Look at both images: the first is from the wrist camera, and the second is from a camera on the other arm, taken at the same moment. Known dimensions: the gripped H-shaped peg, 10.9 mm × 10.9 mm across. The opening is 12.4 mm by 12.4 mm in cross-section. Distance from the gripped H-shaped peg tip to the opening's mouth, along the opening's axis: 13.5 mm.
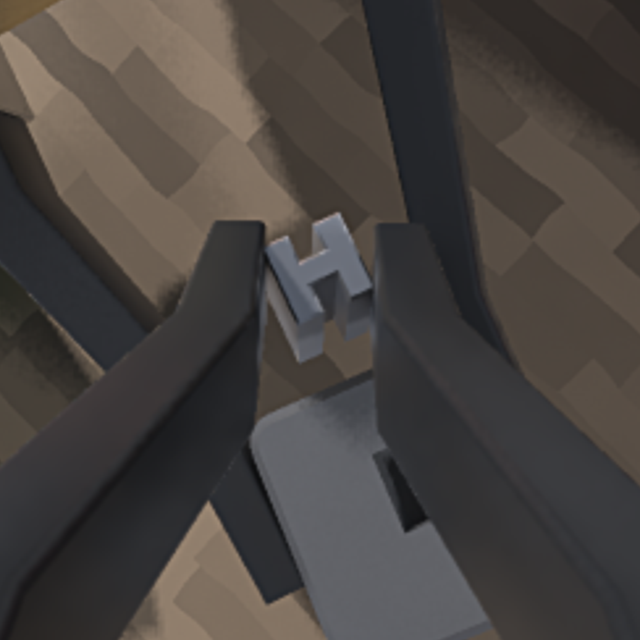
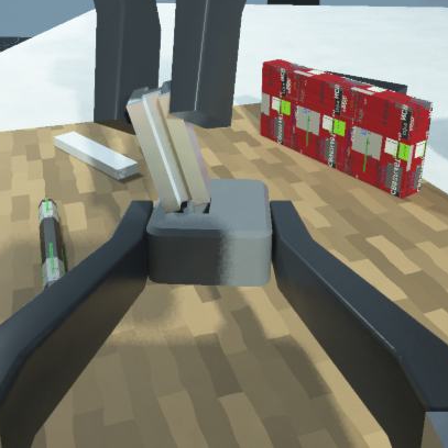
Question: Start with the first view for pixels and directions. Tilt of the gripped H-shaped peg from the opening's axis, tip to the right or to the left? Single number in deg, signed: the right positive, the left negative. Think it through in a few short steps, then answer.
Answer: Tip at [317, 313]
20 mm back along its center line: [318, 281]
If it were straight, that would be at [285, 311]
The difference has a component of 31.3 px to the right
At about 7.54 px/mm, that's 31.3 / 7.54 = 4.2 mm
Its back end leans asin(4.2 / 20) = 12° that way, so its tip points to the left
Answer: -12
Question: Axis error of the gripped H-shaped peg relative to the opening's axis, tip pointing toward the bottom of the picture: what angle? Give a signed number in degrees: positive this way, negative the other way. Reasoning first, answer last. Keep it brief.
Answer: Tip at [317, 313]
20 mm back along its center line: [318, 281]
If it were straight, that would be at [285, 311]
The difference has a component of 30.1 px toward the top of the picture
At about 7.79 px/mm, that's 30.1 / 7.79 = 3.9 mm
Its back end leans asin(3.9 / 20) = 11° that way, so its tip points toward the bottom of the picture
Answer: 11
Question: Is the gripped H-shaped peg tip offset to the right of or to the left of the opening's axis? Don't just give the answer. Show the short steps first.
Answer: Tip at [317, 313], opening at [425, 477]
Gap along the axis ≈ 13.5 mm
Pushed straight in, it lands at [335, 315]
Its miss has a component of 88.5 px to the left
Scale that way ≈ 6.54 px/mm
Offset = 88.5 / 6.54 = 13.5 mm
Answer: left
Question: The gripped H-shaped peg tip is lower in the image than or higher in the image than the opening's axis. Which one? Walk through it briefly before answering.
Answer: Tip at [317, 313], opening at [425, 477]
Gap along the axis ≈ 13.5 mm
Pushed straight in, it lands at [335, 315]
Its miss has a component of 161.8 px toward the top of the picture
Scale that way ≈ 6.75 px/mm
Offset = 161.8 / 6.75 = 24.0 mm
Answer: higher
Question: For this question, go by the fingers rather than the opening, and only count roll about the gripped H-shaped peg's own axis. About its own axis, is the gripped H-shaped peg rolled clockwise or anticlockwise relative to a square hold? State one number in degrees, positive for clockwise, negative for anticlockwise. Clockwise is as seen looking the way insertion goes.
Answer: -26
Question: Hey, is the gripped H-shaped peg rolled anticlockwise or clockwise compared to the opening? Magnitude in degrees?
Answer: 3° anticlockwise
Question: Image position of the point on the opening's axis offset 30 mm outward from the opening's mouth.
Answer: [395, 503]
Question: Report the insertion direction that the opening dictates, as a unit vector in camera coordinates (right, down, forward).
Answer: [0.22, 0.15, 0.96]
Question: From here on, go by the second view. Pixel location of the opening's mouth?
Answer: [189, 204]
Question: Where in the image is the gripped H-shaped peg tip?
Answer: [188, 198]
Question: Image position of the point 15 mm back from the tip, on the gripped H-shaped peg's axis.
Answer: [169, 142]
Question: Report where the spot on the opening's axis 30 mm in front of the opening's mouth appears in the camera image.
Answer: [187, 104]
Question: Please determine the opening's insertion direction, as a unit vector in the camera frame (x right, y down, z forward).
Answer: [0.00, 0.95, 0.31]
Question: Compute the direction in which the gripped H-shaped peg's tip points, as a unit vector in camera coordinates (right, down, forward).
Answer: [0.27, 0.89, 0.37]
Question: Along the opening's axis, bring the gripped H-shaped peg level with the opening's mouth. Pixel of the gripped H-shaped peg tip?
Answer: [189, 248]
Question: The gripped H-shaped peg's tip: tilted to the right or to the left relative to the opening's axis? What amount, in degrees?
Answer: 16° right
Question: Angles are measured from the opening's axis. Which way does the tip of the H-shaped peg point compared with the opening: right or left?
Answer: Right
